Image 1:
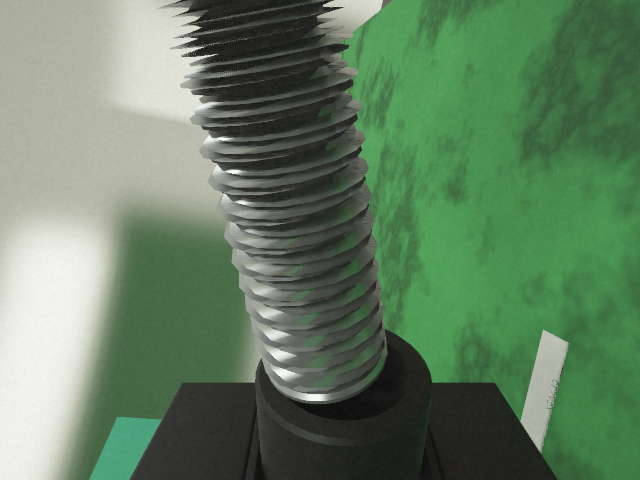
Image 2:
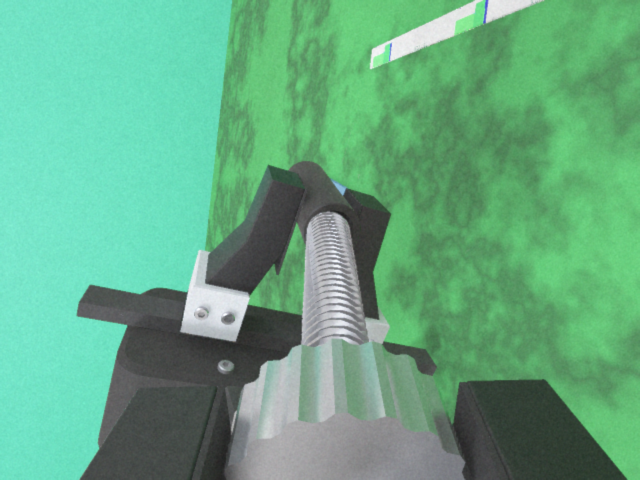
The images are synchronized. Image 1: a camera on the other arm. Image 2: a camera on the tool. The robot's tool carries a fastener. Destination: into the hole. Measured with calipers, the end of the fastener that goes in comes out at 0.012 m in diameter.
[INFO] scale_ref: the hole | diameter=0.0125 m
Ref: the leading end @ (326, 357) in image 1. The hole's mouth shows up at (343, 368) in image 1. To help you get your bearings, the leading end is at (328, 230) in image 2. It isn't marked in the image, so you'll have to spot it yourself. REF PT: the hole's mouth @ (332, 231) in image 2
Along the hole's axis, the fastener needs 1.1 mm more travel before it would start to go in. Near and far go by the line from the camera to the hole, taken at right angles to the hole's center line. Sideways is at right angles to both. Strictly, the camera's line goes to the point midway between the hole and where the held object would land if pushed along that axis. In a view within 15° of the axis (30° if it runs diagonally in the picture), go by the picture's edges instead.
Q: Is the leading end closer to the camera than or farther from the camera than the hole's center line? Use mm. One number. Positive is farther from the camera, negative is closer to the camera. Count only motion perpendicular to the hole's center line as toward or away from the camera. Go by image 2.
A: -1.4
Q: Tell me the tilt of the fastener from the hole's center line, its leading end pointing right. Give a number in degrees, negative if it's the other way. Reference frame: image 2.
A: 9
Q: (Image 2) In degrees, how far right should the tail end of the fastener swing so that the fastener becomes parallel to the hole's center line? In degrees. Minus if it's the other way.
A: 9
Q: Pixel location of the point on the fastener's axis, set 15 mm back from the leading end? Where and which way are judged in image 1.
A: (298, 219)
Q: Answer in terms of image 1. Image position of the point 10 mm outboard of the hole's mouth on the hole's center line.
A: (345, 278)
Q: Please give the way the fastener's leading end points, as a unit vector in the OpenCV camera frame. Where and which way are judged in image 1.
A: [0.16, 0.86, 0.48]
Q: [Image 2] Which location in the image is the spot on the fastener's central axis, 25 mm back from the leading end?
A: (330, 274)
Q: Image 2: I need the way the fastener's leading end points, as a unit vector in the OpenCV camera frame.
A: [-0.01, -0.41, 0.91]
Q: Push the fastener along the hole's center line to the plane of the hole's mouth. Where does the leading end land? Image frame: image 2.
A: (327, 229)
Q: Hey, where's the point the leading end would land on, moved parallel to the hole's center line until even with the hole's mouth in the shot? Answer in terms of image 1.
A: (326, 366)
